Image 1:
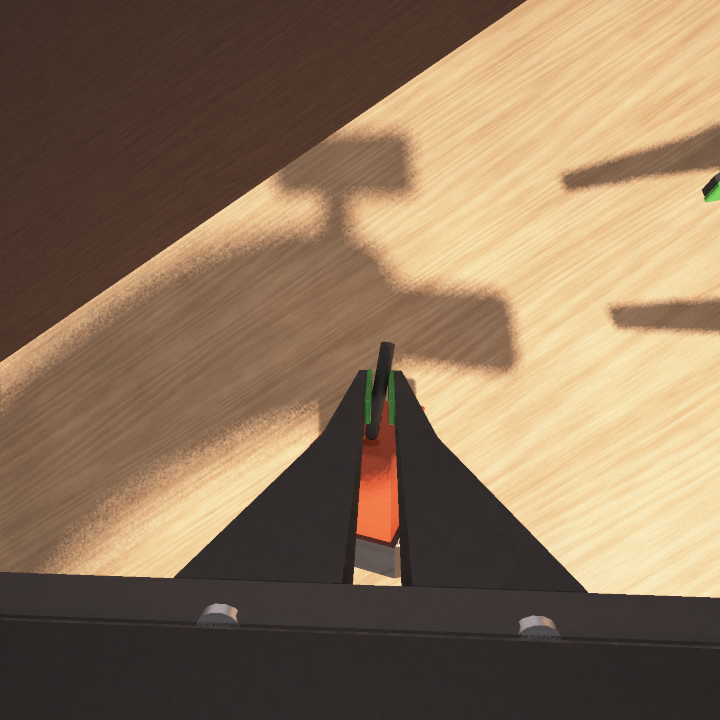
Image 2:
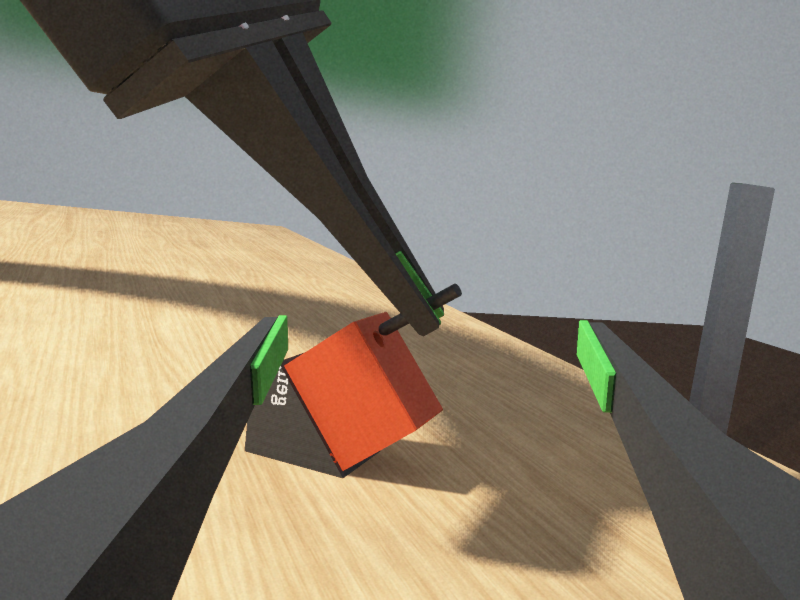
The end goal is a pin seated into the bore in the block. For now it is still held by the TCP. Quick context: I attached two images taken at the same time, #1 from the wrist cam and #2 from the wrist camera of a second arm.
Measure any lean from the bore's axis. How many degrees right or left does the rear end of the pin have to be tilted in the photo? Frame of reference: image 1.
10° left.
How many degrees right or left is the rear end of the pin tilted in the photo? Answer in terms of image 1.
10° right.
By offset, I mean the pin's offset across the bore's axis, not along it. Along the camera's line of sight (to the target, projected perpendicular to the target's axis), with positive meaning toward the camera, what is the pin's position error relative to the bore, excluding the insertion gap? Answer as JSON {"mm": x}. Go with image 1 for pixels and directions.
{"mm": 2.0}
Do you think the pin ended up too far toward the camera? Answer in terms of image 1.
Yes
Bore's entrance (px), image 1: (370, 441)
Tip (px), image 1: (370, 439)
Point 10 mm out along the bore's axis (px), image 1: (370, 413)
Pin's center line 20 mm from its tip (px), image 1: (381, 382)
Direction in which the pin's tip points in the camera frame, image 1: [-0.15, 0.93, 0.34]
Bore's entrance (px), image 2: (379, 339)
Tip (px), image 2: (380, 331)
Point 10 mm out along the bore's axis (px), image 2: (403, 324)
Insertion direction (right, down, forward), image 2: [-0.79, 0.50, 0.36]
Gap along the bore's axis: 1.9 mm
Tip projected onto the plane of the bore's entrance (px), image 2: (375, 334)
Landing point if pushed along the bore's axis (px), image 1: (370, 444)
